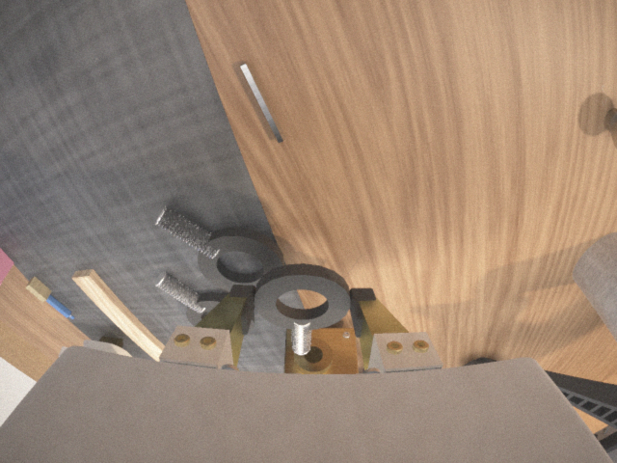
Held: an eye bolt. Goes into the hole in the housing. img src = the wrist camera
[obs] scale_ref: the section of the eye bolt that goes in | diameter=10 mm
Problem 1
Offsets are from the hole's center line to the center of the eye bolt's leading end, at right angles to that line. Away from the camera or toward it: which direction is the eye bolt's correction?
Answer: Toward the camera.
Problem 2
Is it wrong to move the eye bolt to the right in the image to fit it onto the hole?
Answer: No
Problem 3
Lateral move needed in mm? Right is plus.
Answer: 6.7 mm
